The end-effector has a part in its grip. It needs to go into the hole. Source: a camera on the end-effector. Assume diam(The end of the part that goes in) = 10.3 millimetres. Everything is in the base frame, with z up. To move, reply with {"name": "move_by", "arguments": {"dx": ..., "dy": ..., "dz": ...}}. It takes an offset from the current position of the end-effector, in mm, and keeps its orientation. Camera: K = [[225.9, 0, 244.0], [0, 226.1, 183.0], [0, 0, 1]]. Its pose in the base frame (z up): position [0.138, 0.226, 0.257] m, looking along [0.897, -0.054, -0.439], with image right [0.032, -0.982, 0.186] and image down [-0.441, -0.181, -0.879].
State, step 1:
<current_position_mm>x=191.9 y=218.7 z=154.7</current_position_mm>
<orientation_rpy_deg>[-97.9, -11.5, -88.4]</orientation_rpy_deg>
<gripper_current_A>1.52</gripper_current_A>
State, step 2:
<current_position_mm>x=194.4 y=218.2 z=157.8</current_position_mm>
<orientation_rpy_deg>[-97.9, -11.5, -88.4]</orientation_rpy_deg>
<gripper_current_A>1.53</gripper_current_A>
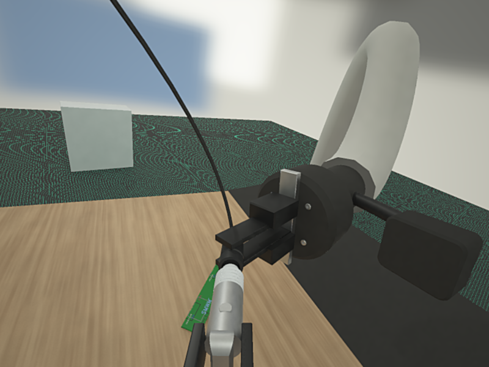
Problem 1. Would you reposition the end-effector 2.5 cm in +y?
{"name": "move_by", "arguments": {"dx": 0.0, "dy": 25.0, "dz": 0.0}}
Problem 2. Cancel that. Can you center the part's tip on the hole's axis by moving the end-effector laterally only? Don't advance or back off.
{"name": "move_by", "arguments": {"dx": 0.0, "dy": 0.0, "dz": 0.0}}
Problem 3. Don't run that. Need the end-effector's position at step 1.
x=191.9 y=218.7 z=154.7
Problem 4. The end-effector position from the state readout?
x=194.4 y=218.2 z=157.8
